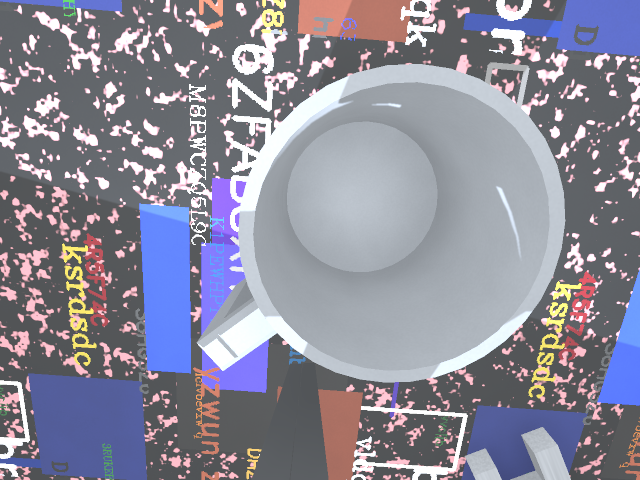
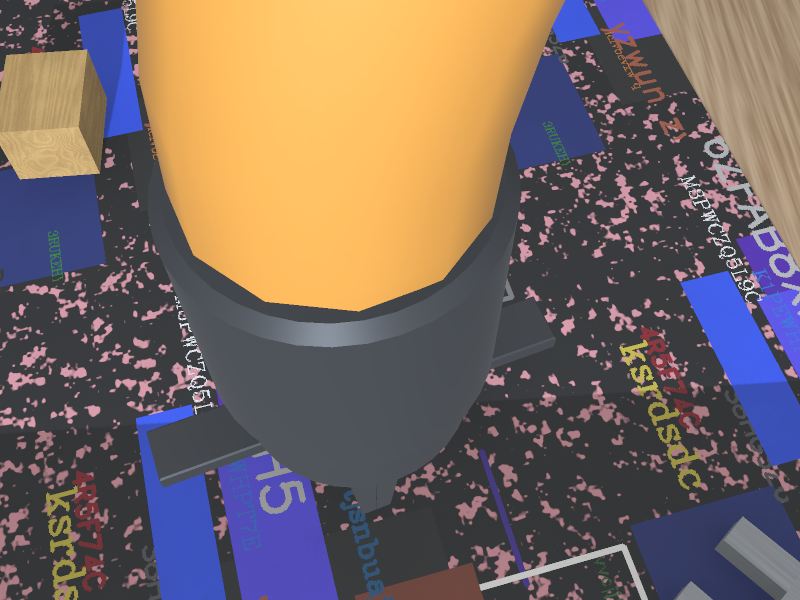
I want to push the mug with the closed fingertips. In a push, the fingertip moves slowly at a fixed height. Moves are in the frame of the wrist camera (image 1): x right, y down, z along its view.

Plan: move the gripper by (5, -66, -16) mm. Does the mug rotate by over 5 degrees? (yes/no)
yes

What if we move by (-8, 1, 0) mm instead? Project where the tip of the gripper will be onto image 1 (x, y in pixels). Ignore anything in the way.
(284, 382)
